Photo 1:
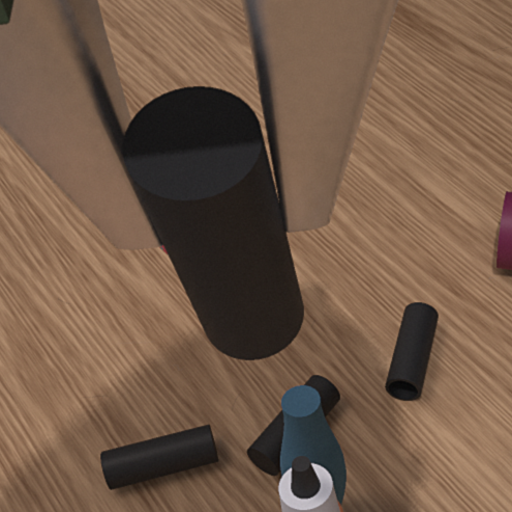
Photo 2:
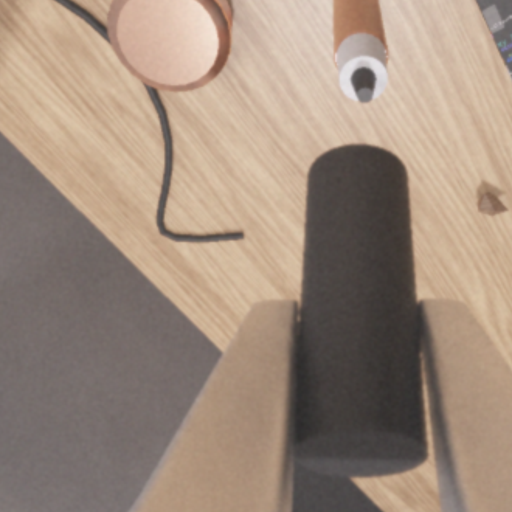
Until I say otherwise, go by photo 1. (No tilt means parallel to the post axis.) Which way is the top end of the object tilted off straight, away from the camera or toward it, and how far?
Toward the camera, 15 degrees
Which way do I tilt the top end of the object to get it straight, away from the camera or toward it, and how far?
Away from the camera, 15 degrees
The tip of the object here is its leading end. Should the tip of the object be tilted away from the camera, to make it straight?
No
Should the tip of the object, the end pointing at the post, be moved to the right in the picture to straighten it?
No
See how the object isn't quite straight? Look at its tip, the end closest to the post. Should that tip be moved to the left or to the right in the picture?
Left
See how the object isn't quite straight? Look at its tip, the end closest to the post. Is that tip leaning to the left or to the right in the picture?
Right
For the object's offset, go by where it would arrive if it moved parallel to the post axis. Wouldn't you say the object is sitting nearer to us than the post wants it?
No
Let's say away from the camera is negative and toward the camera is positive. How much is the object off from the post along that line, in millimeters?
-5 mm
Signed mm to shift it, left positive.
-3 mm
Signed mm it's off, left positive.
3 mm
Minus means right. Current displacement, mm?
3 mm
